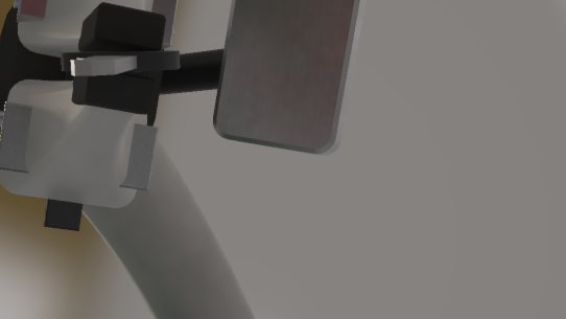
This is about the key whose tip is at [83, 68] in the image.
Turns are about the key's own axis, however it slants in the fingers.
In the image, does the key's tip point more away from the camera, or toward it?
Toward

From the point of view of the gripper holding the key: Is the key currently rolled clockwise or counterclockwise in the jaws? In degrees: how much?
Clockwise, 10°

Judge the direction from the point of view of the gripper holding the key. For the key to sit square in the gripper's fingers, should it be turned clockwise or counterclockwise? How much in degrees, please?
Counterclockwise, 10°
